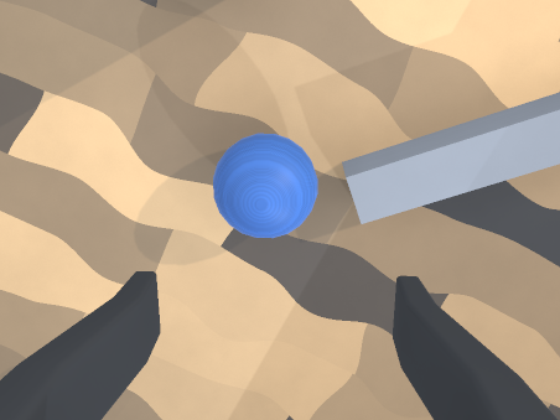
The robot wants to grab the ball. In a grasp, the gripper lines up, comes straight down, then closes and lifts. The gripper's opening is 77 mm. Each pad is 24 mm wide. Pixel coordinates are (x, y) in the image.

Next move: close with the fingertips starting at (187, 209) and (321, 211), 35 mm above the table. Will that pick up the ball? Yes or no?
Yes
